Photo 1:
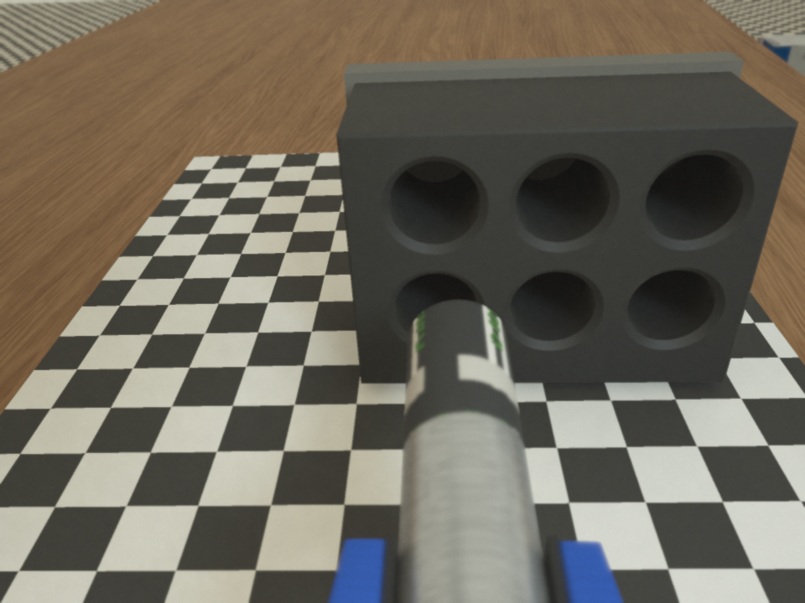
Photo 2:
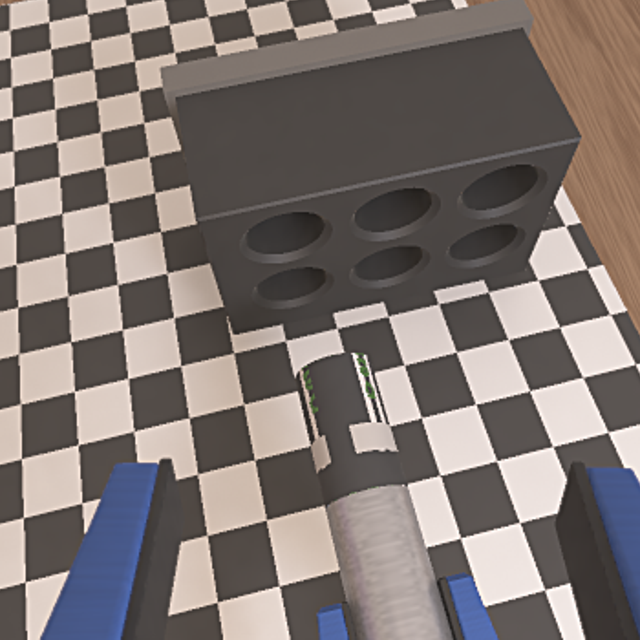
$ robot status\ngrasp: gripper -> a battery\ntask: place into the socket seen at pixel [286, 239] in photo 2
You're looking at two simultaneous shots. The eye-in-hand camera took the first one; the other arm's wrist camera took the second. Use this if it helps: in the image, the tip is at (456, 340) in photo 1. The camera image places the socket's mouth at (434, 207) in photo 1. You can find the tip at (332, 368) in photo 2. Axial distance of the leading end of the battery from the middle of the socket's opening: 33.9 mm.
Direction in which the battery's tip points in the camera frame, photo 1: [0.03, -0.54, 0.84]
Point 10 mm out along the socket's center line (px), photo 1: (434, 226)

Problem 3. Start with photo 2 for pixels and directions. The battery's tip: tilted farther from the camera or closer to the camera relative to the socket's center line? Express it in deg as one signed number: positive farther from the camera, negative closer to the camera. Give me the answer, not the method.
1

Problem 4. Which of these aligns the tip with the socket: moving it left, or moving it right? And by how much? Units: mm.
Left, 4 mm

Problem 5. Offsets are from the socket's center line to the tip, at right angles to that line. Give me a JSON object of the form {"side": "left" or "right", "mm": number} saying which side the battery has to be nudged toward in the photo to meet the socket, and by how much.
{"side": "left", "mm": 4}
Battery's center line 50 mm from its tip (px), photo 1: (468, 533)
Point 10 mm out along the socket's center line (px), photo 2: (293, 270)

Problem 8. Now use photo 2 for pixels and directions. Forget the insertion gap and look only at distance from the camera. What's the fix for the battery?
Move it toward the camera.
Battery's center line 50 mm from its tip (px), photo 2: (385, 567)
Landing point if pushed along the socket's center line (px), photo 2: (305, 261)
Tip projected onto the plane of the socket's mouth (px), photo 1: (453, 260)
